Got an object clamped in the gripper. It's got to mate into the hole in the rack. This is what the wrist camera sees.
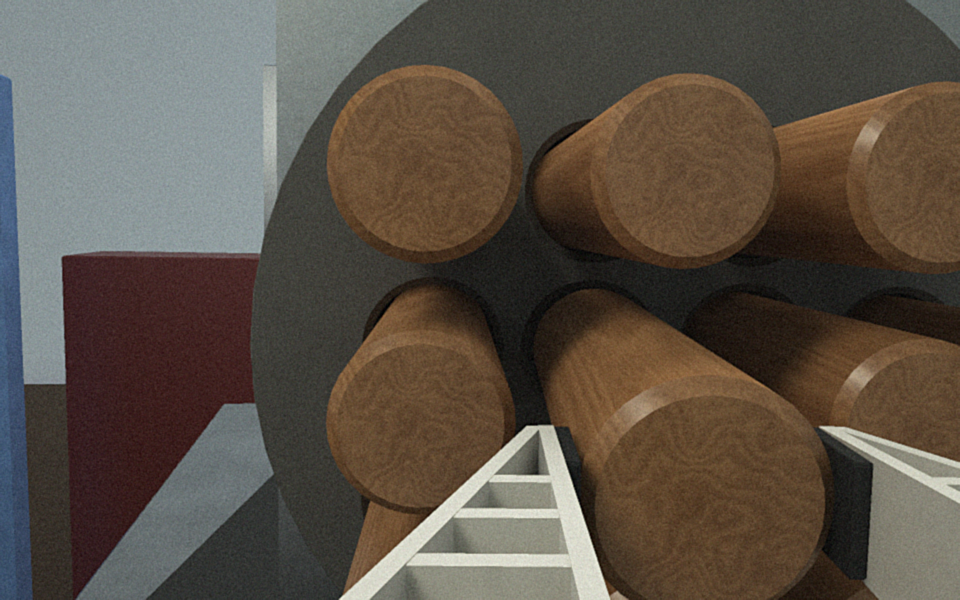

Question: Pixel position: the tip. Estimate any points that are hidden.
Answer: [592, 347]
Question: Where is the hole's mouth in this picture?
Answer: [589, 349]
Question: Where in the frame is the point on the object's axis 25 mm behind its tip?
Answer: [606, 366]
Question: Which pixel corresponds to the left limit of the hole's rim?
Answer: [527, 350]
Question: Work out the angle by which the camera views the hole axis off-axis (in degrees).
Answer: 14°
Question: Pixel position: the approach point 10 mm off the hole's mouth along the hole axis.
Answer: [597, 356]
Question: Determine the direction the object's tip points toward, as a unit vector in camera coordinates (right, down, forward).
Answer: [0.02, -0.11, 0.99]
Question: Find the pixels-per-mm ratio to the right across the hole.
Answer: 3.7
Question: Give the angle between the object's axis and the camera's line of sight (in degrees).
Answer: 12°
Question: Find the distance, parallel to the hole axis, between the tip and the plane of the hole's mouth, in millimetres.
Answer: Can't tell exactly when looking along the axis: roughly 0 to 9 mm. A side view would help.
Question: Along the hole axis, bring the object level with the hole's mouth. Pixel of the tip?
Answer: [589, 344]
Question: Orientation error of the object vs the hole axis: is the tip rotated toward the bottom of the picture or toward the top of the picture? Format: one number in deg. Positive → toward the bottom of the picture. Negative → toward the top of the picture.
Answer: -1
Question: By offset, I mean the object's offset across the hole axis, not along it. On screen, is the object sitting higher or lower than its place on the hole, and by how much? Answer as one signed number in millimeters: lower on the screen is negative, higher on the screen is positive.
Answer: +1 mm
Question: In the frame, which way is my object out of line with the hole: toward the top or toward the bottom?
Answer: top
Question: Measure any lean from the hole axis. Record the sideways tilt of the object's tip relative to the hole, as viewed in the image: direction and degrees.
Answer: Right, 3°
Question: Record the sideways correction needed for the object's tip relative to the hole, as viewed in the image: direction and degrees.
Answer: Left, 3°
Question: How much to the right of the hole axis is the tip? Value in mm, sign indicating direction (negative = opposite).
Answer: 0
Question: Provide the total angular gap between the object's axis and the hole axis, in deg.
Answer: 3°
